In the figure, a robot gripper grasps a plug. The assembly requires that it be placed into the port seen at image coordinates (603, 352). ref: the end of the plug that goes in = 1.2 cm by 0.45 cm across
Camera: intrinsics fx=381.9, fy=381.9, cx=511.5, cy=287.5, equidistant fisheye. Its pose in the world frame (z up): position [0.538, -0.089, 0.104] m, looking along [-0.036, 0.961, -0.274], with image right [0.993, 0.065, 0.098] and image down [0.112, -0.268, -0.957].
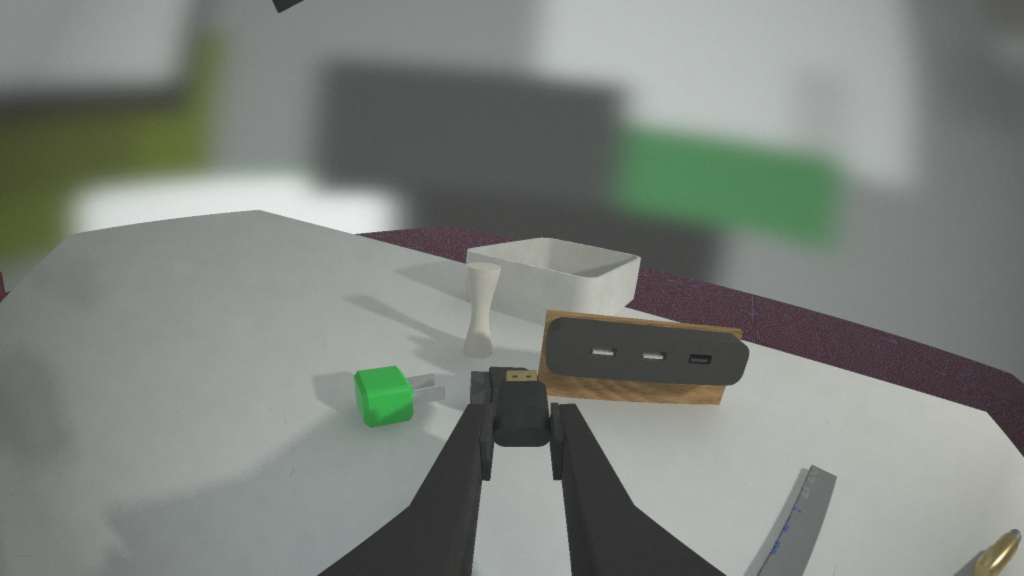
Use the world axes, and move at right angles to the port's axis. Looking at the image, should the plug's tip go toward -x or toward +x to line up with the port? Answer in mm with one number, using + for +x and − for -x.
36.3
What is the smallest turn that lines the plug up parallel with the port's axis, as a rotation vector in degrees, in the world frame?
[1, 0, -2]
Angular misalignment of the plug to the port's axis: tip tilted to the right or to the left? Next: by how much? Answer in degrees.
2° left
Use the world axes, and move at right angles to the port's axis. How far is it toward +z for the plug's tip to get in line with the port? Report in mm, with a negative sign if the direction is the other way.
5.2
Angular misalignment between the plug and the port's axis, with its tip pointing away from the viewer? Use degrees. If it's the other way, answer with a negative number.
1
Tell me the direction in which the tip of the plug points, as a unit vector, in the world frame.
[-0.04, 1.00, -0.03]
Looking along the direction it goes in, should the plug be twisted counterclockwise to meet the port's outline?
No.
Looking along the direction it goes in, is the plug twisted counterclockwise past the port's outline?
Yes.
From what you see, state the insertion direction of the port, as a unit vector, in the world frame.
[-0.01, 1.00, 0.00]
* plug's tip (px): (521, 374)
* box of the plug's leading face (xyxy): [506, 369, 536, 379]
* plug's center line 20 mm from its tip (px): (521, 400)
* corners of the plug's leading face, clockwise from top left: (506, 370), (536, 369), (536, 379), (507, 379)
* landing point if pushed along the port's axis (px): (523, 354)
